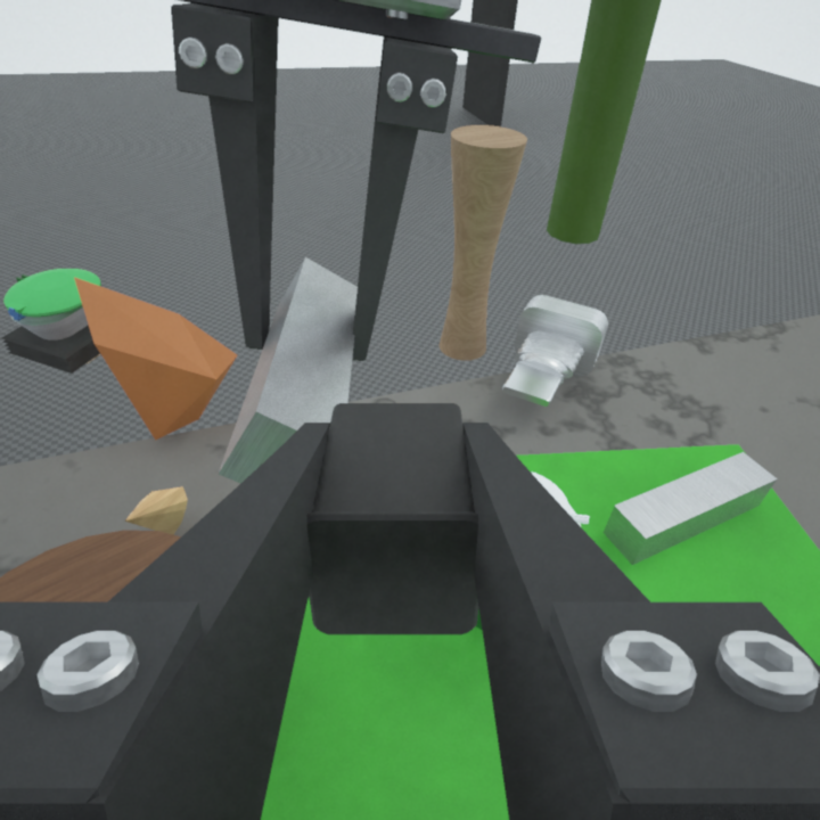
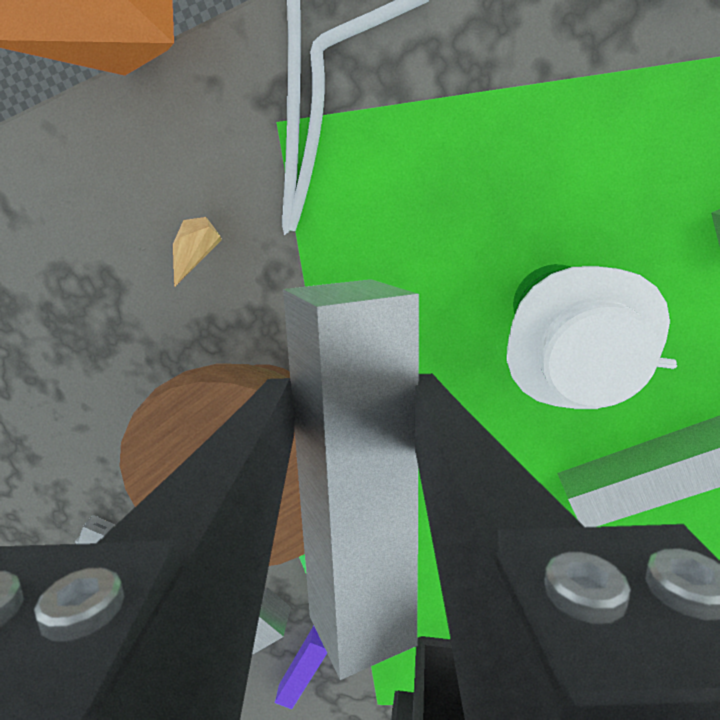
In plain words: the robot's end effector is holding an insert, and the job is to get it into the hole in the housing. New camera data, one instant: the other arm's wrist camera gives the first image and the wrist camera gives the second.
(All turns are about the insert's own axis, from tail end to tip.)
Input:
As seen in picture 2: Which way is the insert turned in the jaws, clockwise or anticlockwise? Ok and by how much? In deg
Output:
Anticlockwise, 25 degrees
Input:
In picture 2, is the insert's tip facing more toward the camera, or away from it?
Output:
Away
